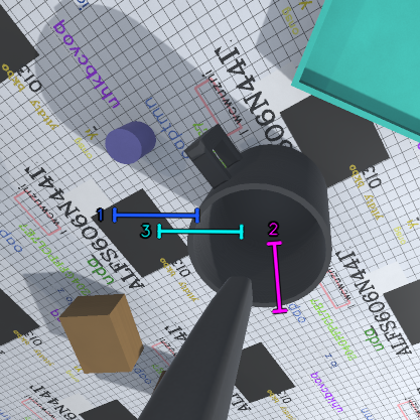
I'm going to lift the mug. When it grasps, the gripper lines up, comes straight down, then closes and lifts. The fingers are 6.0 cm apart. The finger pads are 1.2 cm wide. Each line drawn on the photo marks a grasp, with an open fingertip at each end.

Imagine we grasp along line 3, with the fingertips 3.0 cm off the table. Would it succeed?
Yes.
